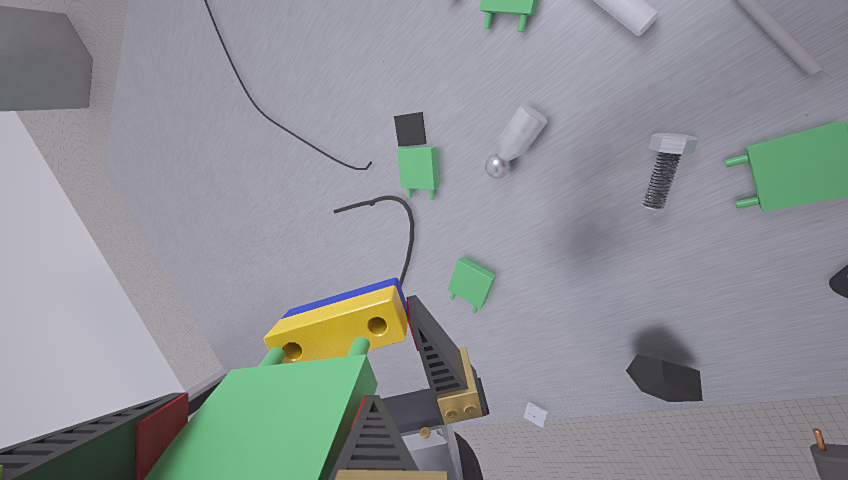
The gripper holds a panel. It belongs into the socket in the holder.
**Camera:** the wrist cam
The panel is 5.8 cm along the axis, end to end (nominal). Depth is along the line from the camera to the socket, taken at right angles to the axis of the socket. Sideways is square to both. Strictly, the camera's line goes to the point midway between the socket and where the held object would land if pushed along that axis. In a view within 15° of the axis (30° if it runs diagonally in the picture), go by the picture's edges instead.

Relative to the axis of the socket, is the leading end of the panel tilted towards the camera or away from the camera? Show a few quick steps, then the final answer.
Leading end at (319, 347)
30 mm back along its center line: (275, 424)
If it were straight, that would be at (285, 407)
The difference has a component of 22.5 px away from the camera
At about 3.26 px/mm, that's 22.5 / 3.26 = 6.9 mm
Its back end leans asin(6.9 / 30) = 13° that way, so its leading end points towards the camera
Answer: Towards

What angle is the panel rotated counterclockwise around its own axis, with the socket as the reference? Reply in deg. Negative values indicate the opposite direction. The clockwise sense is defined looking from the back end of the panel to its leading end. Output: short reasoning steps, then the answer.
Across its leading end, its midline runs from (272, 353) to (370, 341)
Matched to the socket, that would run from (273, 356) to (368, 338)
So it's rolled about 4° clockwise
Answer: -4

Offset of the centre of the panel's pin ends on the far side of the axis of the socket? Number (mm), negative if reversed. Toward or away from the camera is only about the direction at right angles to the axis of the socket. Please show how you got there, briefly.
Leading end at (319, 347), socket at (334, 339)
Gap along the axis ≈ 3.2 mm
Pushed straight in, it lands at (322, 342)
Its miss has a component of 8.6 px away from the camera
Scale that way ≈ 2.58 px/mm
Offset = 8.6 / 2.58 = 3.3 mm
Answer: 3.3

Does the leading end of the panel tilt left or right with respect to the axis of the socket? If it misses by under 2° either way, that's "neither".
neither

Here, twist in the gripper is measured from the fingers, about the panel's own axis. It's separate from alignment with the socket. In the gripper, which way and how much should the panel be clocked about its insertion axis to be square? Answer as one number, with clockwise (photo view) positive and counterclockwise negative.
15°

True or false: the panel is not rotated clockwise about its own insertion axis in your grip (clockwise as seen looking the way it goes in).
True

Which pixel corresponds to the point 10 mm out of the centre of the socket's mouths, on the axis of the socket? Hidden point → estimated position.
(326, 354)

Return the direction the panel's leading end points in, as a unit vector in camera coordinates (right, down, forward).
[0.13, -0.41, 0.90]

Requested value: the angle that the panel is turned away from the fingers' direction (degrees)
25°
